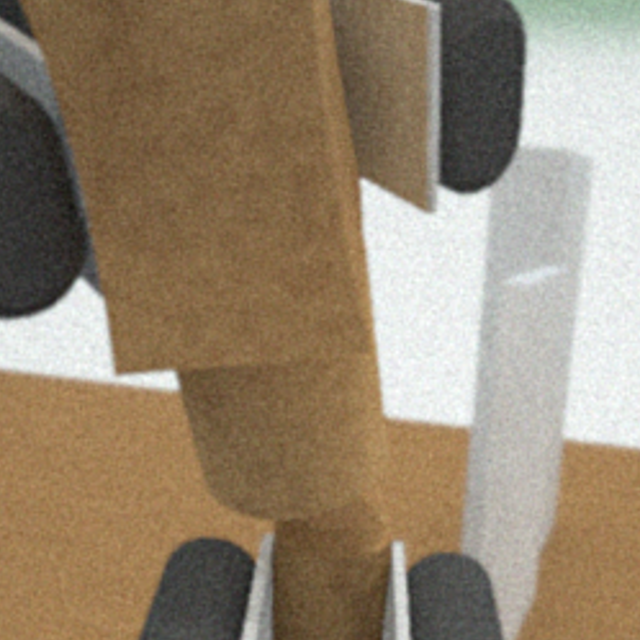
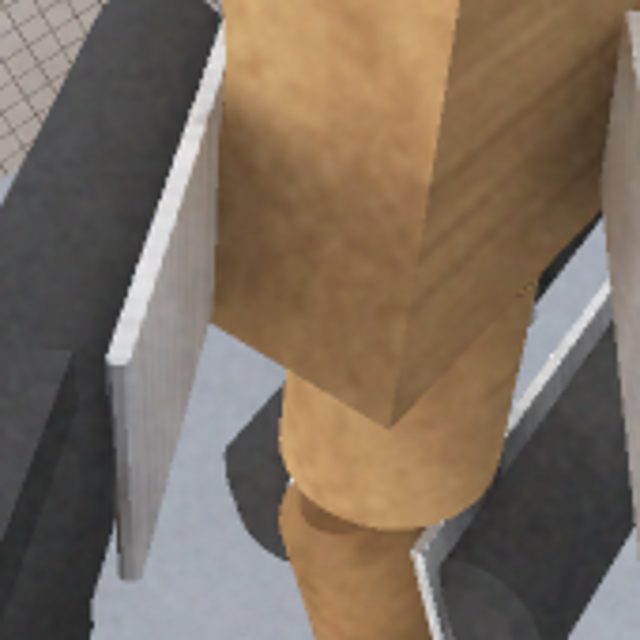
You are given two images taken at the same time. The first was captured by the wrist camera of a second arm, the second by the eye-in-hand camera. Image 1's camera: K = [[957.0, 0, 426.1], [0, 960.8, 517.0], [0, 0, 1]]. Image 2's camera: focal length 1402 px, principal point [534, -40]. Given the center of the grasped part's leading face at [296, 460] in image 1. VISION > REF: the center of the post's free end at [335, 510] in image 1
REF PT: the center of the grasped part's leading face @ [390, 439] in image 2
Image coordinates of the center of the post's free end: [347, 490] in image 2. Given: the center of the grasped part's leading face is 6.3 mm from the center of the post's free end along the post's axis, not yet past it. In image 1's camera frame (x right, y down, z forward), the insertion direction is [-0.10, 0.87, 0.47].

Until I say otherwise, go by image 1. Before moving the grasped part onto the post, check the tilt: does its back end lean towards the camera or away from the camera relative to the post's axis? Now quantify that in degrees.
towards, 12°

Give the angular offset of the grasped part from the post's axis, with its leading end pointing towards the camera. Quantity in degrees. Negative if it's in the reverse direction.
-12

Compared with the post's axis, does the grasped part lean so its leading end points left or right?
right

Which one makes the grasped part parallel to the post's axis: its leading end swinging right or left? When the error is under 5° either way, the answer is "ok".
left

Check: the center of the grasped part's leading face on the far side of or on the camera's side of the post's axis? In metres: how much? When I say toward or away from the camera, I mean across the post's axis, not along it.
camera's side, 0.002 m

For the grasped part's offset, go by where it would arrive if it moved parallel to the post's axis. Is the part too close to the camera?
Yes.
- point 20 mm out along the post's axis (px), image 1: [348, 316]
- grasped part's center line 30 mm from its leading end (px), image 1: [236, 142]
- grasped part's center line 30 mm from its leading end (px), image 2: [440, 135]
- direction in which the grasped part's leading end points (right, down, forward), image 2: [-0.16, 0.87, 0.47]
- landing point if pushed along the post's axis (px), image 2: [402, 488]
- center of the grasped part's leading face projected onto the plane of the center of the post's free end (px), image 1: [294, 518]
